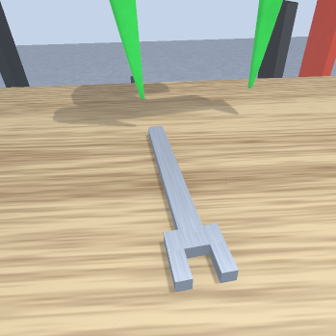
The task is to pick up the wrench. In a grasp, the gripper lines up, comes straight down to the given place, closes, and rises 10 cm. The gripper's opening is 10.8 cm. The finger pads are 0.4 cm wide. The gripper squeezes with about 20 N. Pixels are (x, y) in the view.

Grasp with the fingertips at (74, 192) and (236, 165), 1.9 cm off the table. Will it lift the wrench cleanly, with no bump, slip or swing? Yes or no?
No
